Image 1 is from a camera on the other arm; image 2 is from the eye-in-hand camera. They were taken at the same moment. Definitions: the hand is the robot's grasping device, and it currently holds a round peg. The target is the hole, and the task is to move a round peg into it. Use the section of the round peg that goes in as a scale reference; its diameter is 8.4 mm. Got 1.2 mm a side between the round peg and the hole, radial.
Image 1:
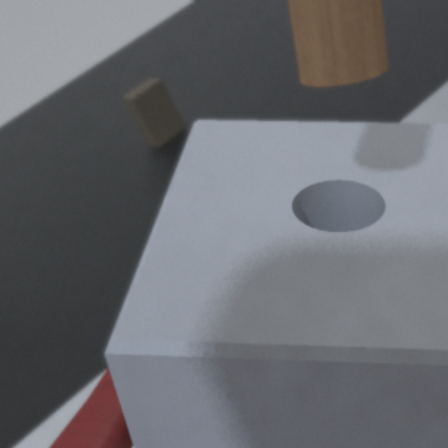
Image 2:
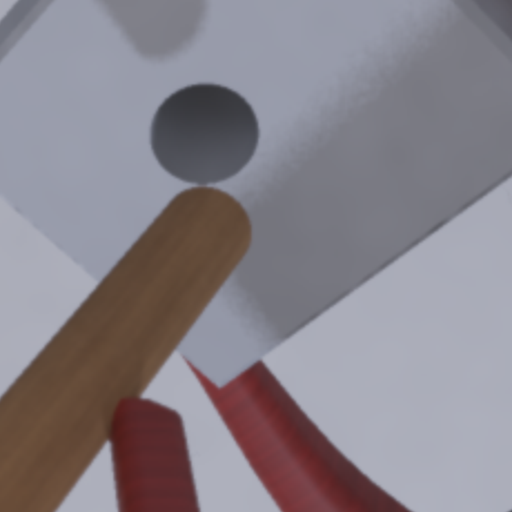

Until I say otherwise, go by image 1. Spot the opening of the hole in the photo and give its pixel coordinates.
(338, 204)
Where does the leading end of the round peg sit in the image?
(343, 74)
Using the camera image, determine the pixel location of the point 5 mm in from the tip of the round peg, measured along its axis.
(337, 18)
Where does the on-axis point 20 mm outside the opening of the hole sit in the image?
(340, 26)
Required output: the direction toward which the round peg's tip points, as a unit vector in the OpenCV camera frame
[0.15, 0.84, 0.53]
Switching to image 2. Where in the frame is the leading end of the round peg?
(206, 229)
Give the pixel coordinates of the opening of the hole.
(203, 135)
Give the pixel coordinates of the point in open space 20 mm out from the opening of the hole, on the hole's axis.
(177, 233)
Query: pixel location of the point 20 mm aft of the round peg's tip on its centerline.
(119, 338)
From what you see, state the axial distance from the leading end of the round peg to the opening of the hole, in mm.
16
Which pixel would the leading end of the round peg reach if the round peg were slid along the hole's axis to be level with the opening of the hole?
(225, 149)
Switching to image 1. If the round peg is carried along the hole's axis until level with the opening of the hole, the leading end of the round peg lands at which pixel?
(341, 218)
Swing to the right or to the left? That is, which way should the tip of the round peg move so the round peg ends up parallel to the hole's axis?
left
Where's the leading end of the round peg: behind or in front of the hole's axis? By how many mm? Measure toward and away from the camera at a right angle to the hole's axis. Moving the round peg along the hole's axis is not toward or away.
3 mm in front
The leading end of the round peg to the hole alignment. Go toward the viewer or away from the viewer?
away
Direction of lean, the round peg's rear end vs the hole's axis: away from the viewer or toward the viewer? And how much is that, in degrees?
11° away
